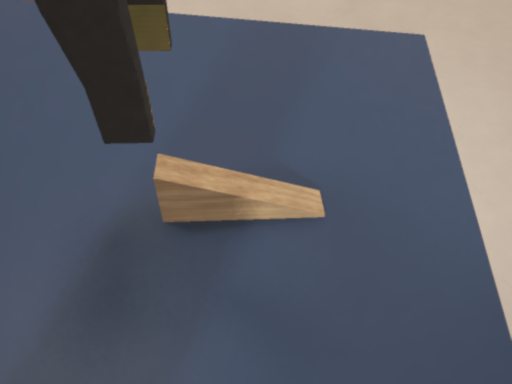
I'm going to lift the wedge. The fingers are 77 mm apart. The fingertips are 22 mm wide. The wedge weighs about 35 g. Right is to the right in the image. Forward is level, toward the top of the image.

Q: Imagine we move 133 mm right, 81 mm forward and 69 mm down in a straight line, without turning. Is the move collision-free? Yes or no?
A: Yes
